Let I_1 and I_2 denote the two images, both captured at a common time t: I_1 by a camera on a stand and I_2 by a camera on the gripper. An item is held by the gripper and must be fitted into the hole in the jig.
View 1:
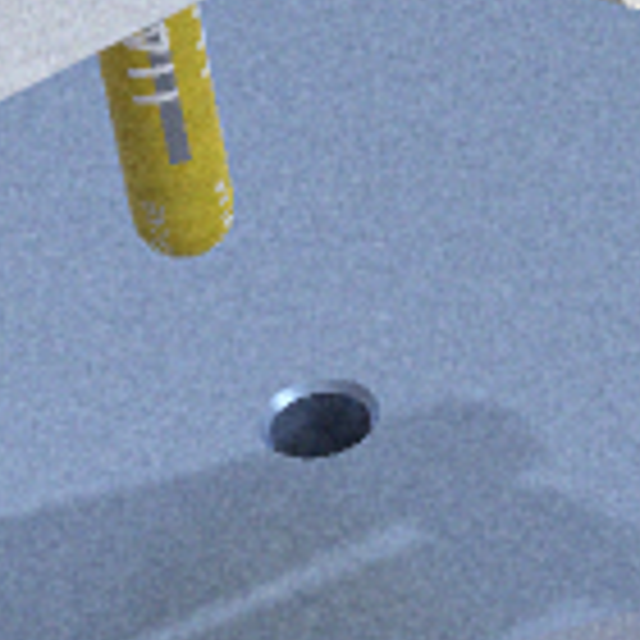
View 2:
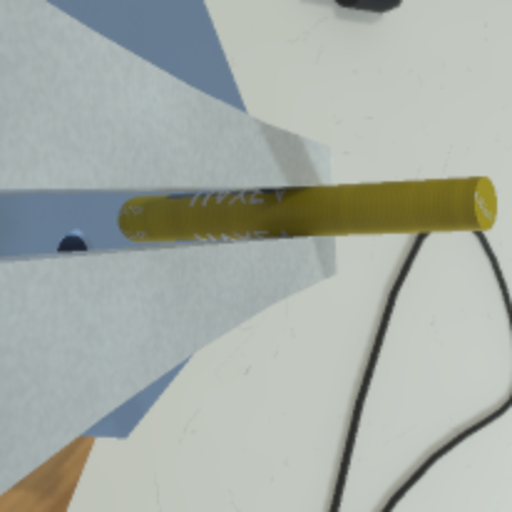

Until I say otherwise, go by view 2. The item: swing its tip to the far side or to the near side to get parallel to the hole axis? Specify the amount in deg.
0 degrees
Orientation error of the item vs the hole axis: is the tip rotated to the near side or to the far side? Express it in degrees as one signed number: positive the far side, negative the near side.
0
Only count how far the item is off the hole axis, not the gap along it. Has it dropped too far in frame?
No
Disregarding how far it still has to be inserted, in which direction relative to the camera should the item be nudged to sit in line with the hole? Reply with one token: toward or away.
away
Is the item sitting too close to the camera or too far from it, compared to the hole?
Too close
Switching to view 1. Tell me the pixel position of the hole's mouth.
(318, 417)
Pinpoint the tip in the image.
(190, 247)
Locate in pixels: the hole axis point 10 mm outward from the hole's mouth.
(295, 285)
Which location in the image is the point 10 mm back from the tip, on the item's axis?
(162, 105)
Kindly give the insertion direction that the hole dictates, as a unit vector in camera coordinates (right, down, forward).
[0.04, 0.82, 0.57]
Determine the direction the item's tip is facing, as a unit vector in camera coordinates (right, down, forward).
[0.04, 0.82, 0.57]
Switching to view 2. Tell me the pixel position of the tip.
(123, 220)
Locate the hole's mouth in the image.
(76, 257)
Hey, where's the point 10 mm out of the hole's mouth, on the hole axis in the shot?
(136, 255)
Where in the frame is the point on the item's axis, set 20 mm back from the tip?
(257, 213)
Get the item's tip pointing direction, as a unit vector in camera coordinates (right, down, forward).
[-0.89, 0.05, 0.46]
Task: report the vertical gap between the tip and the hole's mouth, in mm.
11.7
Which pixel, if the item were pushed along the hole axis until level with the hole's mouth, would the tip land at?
(51, 223)
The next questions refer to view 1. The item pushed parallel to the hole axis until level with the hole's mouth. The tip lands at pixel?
(221, 403)
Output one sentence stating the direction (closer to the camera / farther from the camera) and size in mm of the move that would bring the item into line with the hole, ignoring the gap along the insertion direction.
Move it 3.2 mm closer to the camera.
